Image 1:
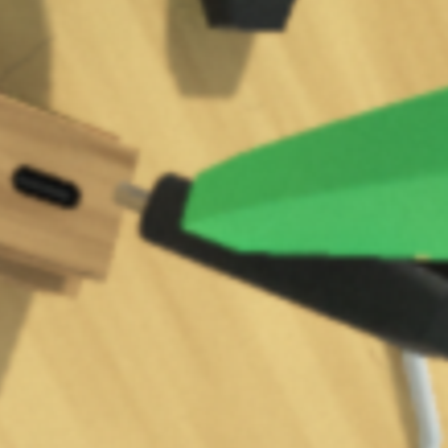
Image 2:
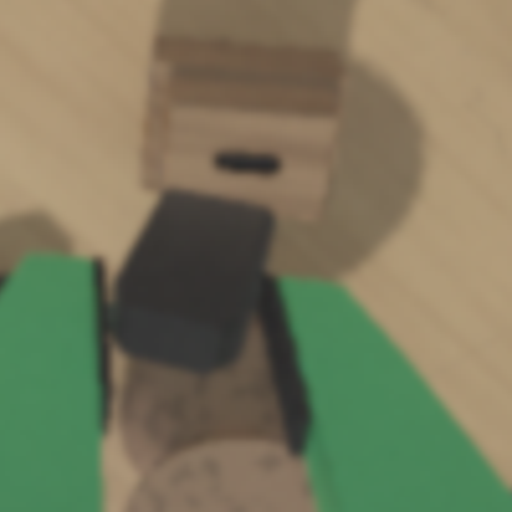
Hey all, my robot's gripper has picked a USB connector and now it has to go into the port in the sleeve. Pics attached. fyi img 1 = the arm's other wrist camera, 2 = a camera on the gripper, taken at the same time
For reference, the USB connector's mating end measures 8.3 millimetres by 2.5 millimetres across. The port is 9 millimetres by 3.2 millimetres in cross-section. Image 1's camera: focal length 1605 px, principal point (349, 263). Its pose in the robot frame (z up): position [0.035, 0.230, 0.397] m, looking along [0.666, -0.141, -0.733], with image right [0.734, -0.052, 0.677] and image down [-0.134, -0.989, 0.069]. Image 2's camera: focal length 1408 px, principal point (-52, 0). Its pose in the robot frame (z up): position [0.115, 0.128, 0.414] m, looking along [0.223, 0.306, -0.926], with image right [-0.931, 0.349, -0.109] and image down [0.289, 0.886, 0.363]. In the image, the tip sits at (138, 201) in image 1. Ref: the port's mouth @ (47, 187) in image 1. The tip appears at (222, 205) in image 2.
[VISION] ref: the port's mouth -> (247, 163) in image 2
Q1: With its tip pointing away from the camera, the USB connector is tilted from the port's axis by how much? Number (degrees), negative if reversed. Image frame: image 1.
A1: -9.7
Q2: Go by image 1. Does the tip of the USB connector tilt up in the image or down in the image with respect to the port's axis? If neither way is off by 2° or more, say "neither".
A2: up
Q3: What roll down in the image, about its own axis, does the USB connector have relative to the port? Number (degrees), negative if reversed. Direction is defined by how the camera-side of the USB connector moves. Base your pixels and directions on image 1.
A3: -2.2
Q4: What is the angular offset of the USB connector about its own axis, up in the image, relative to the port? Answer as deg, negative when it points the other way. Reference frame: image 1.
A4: +2.2
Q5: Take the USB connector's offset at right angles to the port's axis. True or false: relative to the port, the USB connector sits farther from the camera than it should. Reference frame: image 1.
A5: True
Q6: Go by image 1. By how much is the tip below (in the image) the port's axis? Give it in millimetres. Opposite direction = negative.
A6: +1
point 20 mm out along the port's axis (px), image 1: (158, 195)
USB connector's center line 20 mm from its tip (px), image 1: (281, 257)
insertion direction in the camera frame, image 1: [-0.68, -0.07, 0.73]
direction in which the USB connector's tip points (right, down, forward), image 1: [-0.76, -0.29, 0.59]
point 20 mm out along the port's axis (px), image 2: (262, 244)
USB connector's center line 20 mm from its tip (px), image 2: (199, 262)
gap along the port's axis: 11 mm
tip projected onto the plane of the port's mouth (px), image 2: (216, 162)
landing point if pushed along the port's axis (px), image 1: (77, 196)
